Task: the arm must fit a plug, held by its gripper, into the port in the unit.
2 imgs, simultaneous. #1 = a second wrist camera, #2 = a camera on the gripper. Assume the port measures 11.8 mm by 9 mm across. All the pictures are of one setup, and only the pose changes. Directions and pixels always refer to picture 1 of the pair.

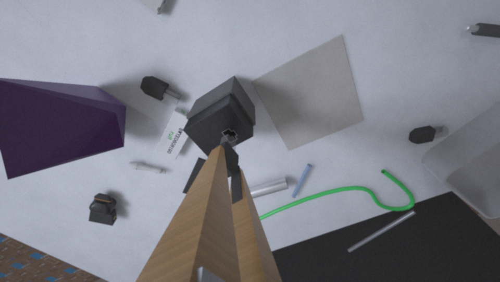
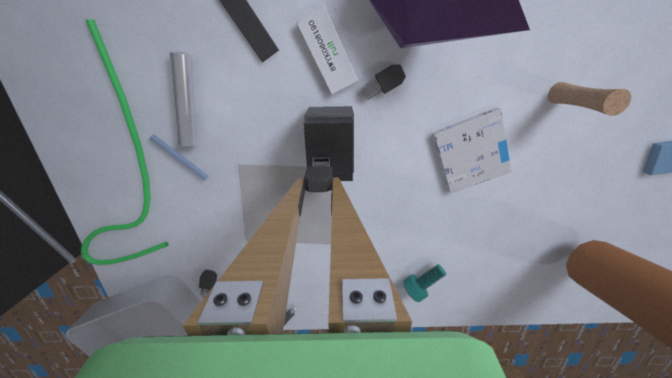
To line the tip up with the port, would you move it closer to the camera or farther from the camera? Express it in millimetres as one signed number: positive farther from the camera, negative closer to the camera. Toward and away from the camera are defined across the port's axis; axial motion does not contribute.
0.0
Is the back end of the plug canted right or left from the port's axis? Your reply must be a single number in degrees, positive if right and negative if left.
0
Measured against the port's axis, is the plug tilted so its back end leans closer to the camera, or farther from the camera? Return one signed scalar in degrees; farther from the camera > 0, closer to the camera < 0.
0
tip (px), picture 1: [228, 140]

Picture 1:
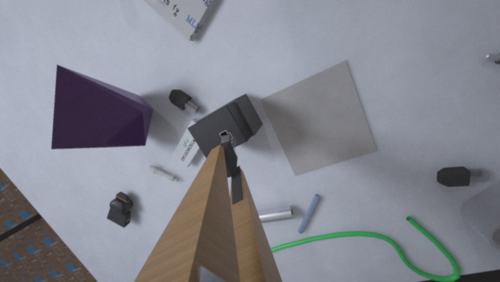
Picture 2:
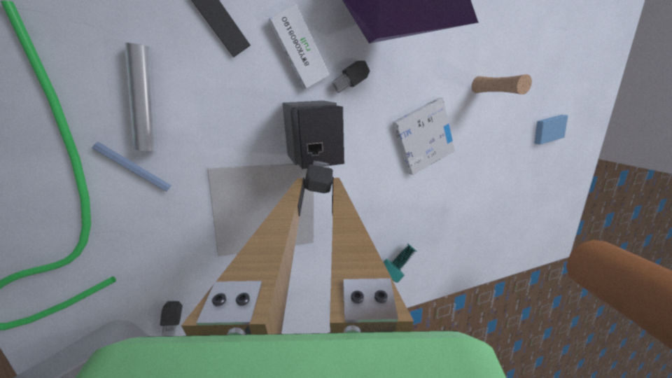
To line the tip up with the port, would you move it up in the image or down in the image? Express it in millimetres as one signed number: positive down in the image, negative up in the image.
4.4
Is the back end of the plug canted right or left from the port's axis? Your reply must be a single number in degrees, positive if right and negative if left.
13
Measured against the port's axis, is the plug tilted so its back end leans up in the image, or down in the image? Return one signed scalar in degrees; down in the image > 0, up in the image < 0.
14
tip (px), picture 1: [228, 140]

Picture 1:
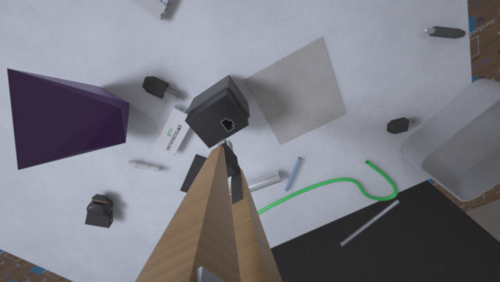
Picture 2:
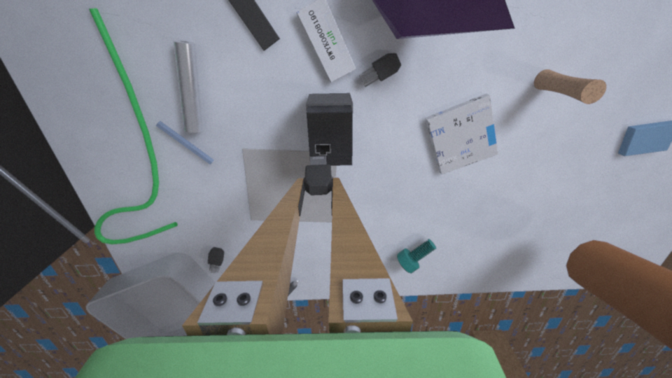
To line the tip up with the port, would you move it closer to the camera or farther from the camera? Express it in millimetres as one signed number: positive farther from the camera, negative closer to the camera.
-3.8
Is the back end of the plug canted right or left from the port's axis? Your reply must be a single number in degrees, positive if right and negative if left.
4
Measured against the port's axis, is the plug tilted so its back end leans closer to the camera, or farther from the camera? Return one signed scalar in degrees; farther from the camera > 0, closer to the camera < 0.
-5
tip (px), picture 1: [225, 145]

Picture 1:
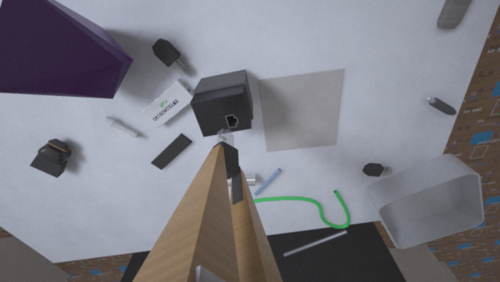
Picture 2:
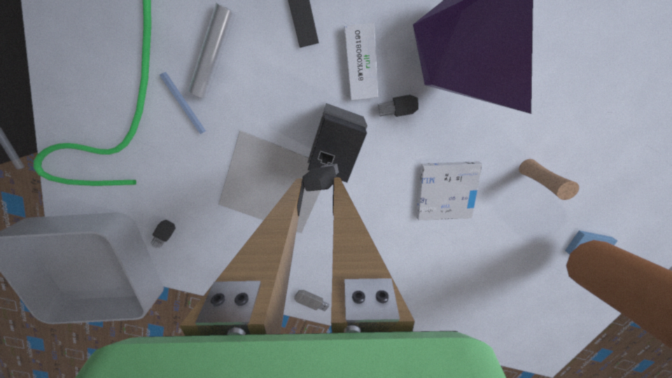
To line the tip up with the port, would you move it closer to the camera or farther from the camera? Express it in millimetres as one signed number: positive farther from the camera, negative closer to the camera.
3.0
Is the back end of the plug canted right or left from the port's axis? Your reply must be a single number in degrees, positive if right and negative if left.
7
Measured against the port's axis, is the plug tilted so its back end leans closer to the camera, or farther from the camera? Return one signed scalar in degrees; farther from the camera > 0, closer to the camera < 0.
15
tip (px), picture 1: [225, 133]
